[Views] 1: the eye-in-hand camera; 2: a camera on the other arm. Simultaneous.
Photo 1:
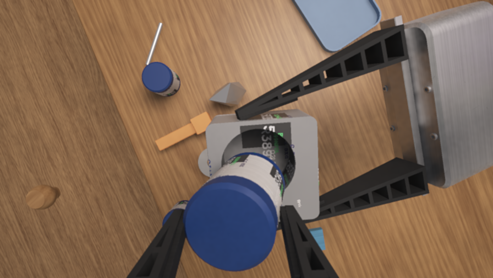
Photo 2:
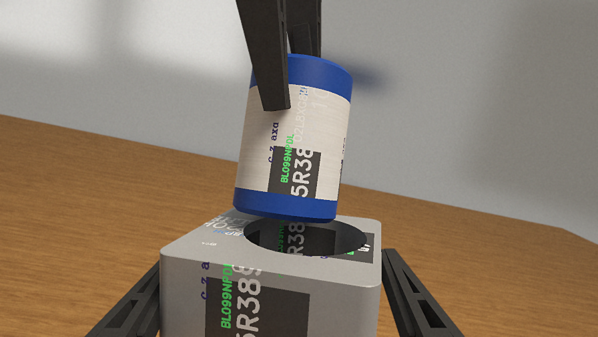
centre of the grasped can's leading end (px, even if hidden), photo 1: (251, 183)
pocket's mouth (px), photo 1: (258, 165)
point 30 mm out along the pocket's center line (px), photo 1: (261, 182)
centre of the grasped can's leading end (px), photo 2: (283, 215)
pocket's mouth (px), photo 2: (305, 232)
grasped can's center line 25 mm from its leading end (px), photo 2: (292, 152)
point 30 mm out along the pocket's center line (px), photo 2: (310, 152)
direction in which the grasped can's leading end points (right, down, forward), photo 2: [-0.13, 0.99, -0.06]
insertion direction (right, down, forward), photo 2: [-0.06, 0.99, 0.14]
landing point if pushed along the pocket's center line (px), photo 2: (283, 225)
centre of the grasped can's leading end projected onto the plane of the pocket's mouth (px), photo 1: (251, 181)
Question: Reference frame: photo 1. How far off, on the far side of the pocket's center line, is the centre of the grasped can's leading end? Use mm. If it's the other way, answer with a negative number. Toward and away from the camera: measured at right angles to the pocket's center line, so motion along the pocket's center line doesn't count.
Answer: 9.7
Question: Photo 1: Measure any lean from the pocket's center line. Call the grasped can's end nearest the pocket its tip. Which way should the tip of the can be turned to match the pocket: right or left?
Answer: Left
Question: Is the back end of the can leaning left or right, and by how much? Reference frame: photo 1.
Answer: Left, 12°
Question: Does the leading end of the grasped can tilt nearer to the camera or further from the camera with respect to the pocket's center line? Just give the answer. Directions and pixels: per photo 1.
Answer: further
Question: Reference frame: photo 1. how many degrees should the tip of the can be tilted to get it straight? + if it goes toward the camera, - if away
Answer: +2°
